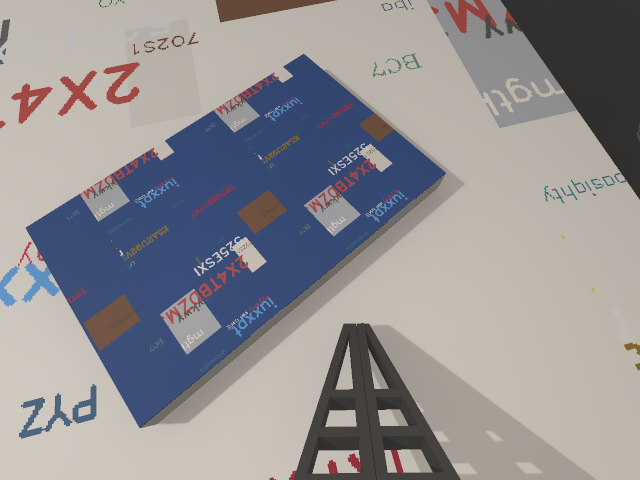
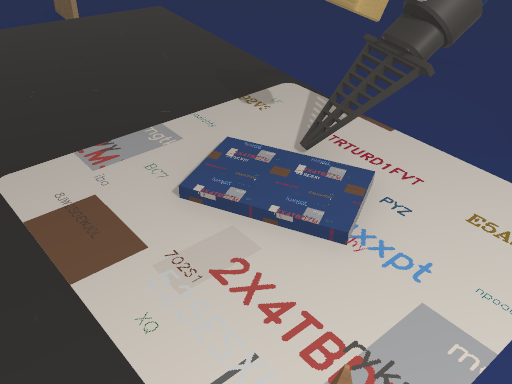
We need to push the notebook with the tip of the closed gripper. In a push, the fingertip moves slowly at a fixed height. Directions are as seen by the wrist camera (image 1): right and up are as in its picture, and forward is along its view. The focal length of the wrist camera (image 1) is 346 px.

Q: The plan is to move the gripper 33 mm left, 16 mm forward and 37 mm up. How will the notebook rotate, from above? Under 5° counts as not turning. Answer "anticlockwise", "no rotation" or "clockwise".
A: no rotation

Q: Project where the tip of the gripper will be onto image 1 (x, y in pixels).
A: (267, 225)
